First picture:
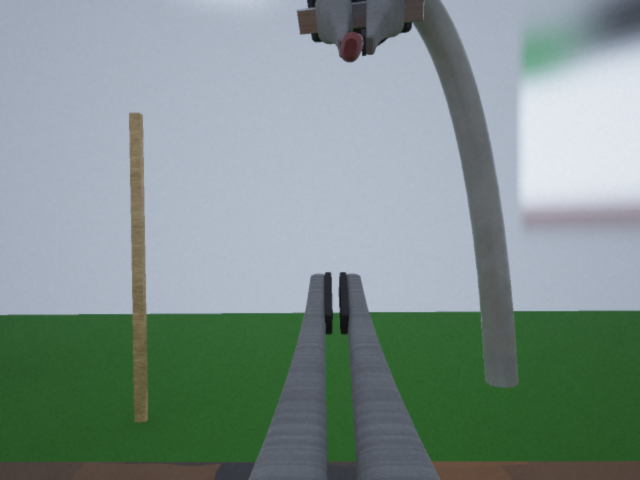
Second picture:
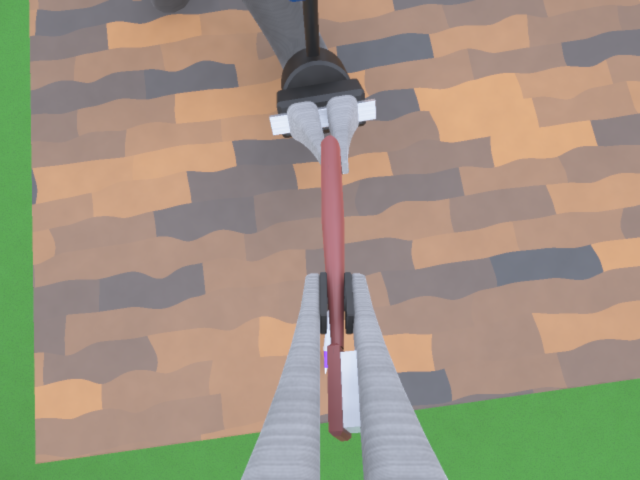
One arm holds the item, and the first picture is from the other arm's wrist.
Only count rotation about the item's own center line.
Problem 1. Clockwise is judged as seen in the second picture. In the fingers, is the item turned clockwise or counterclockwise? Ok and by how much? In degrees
Counterclockwise, 16 degrees

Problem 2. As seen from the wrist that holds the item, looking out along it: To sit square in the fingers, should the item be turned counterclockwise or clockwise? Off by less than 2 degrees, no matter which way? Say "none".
Clockwise
